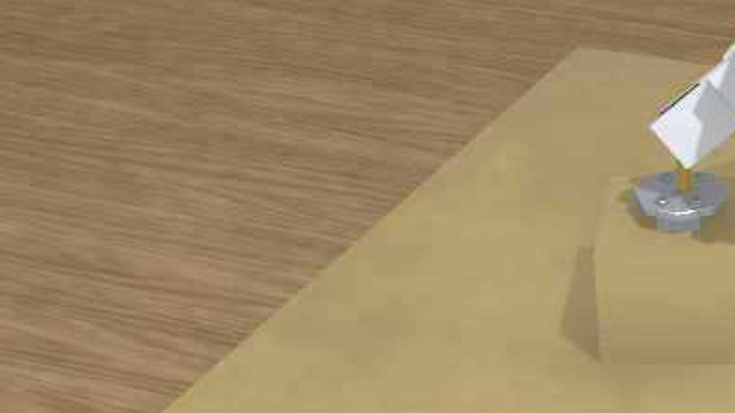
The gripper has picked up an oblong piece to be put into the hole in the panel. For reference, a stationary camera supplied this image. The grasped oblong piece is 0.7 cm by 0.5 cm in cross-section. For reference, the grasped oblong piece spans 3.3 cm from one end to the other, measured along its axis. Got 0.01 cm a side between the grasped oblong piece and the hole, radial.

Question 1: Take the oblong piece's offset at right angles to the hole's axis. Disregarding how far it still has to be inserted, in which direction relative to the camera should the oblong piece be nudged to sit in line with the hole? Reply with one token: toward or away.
away
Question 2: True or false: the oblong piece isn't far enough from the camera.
True
